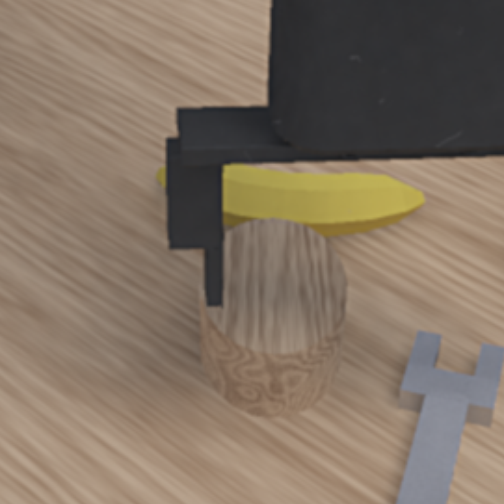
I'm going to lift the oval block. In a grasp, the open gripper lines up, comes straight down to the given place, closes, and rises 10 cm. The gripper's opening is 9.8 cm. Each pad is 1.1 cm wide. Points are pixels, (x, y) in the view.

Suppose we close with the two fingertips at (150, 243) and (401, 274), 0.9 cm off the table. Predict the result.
It slips out as the fingers close.
